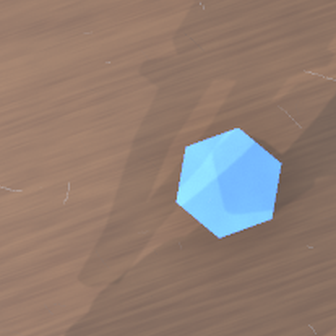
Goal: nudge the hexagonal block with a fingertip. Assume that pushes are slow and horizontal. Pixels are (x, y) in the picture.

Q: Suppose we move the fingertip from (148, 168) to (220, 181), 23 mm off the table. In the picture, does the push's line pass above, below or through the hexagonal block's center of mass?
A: Through it

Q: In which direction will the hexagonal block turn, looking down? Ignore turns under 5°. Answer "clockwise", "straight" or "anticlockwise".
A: straight
